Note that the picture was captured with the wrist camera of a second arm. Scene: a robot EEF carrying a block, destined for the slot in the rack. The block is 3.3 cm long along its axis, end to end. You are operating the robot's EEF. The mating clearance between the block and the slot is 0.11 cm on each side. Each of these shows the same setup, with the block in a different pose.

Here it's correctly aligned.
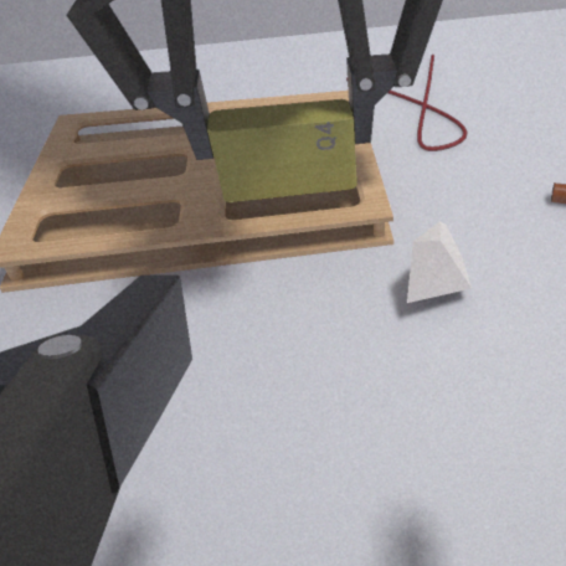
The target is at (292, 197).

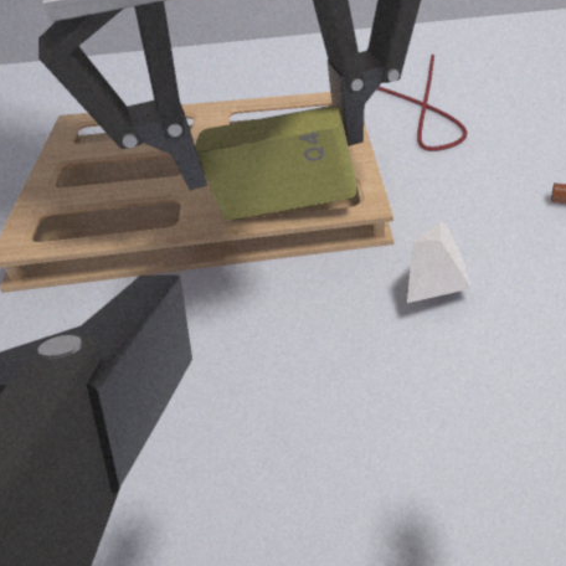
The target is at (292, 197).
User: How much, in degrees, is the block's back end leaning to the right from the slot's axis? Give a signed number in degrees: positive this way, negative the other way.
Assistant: -9

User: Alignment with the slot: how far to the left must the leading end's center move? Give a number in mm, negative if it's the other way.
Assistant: -0.8

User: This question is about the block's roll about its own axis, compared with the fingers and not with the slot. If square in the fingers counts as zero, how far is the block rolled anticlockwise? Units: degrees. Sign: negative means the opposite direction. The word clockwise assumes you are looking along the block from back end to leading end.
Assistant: -20

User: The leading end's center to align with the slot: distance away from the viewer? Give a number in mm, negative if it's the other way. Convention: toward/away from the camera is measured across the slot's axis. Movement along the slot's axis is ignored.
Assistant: 9.4
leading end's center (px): (290, 196)

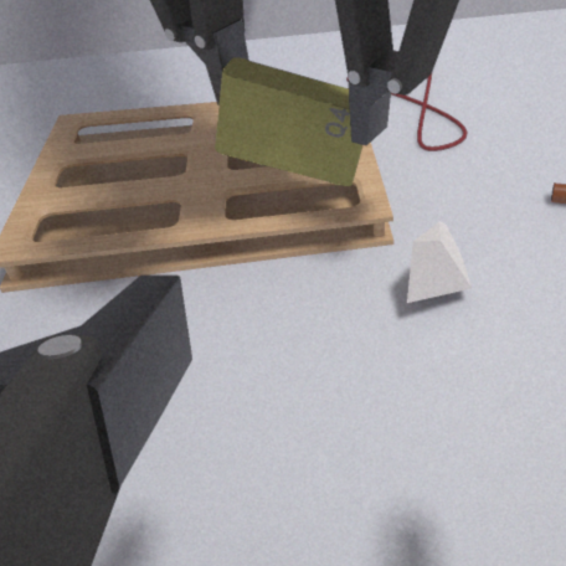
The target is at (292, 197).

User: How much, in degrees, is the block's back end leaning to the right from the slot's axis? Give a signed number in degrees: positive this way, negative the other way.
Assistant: 16

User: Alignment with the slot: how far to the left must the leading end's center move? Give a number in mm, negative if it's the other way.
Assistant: 0.1

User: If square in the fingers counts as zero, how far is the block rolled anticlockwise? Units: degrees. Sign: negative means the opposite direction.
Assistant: 26

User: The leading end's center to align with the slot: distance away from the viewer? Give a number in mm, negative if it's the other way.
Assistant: 4.4
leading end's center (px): (287, 159)

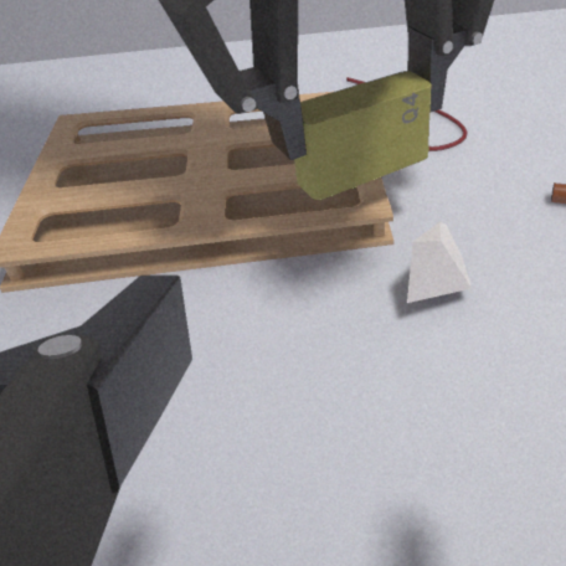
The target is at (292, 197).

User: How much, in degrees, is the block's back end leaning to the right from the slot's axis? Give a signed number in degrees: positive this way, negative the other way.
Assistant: 0

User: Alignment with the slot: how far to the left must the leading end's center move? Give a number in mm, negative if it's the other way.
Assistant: 31.9

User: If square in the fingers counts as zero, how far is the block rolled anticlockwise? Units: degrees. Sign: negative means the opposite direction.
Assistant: 0

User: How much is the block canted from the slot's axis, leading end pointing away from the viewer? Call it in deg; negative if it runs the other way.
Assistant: 0

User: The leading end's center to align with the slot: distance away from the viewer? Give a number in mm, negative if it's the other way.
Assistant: 8.1
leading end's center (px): (364, 169)

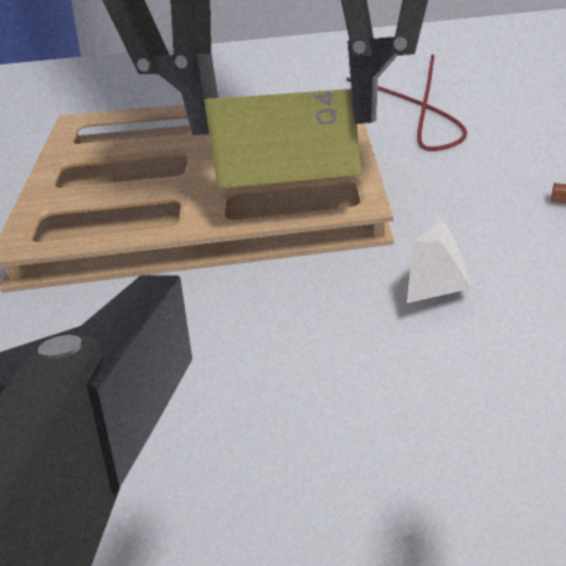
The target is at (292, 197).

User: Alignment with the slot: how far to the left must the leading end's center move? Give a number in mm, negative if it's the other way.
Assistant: 0.4

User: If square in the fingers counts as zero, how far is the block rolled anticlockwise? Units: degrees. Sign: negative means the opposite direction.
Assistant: 14

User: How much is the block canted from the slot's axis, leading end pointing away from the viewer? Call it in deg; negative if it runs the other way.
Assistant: -26

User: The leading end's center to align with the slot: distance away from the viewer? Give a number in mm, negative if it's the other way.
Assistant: 13.4
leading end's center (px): (290, 178)

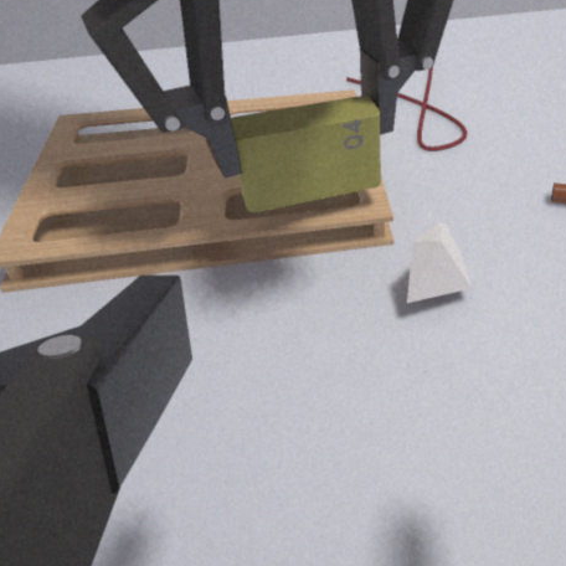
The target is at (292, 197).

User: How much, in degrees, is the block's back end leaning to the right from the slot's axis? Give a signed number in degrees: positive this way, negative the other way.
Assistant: 0

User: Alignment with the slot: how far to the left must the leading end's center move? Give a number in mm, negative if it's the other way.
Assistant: 9.0

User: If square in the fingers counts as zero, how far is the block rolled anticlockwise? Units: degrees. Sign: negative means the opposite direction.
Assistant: -9

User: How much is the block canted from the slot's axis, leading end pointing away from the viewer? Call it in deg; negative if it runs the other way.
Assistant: 0

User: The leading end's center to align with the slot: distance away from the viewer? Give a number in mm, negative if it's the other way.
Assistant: 10.6
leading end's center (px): (312, 188)

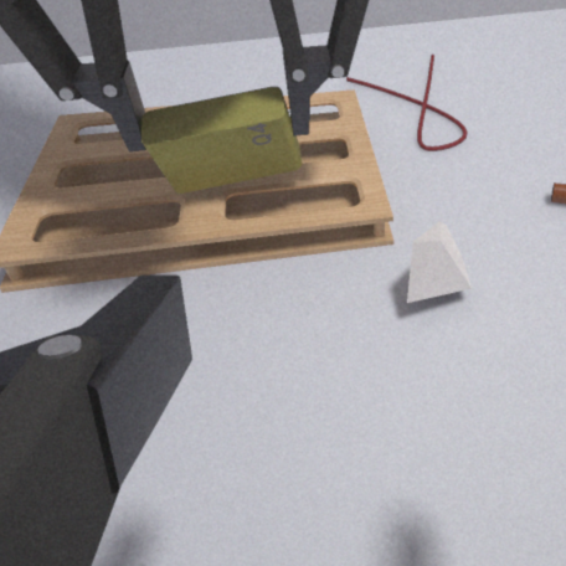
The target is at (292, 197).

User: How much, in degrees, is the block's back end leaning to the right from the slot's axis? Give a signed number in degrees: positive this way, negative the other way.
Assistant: -9

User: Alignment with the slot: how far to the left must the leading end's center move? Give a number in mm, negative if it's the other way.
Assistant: -21.1

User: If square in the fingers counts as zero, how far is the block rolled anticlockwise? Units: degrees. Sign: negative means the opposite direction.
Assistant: 1

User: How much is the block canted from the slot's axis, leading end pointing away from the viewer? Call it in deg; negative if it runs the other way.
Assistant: 19

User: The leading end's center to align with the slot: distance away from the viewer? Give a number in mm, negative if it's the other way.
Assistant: -14.8
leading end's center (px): (237, 166)

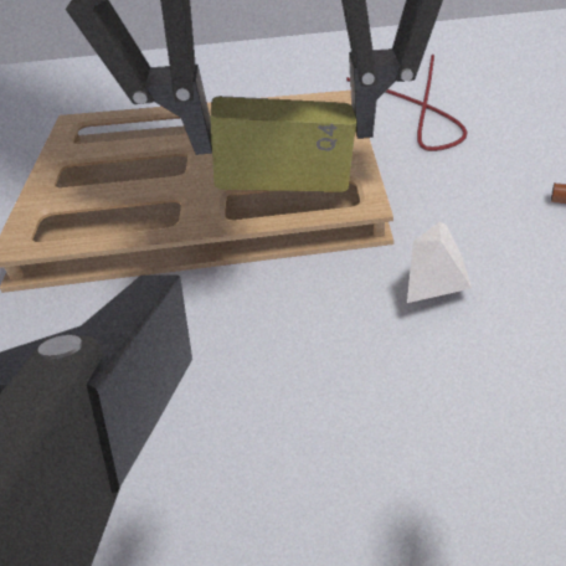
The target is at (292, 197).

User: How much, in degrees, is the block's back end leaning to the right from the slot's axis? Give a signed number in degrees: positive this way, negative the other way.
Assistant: 9

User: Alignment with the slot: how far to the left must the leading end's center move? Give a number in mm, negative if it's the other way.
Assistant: -3.2

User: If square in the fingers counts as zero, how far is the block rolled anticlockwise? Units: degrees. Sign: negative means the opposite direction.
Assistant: 0

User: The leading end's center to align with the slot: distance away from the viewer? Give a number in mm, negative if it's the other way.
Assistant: -2.7
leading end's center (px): (282, 178)
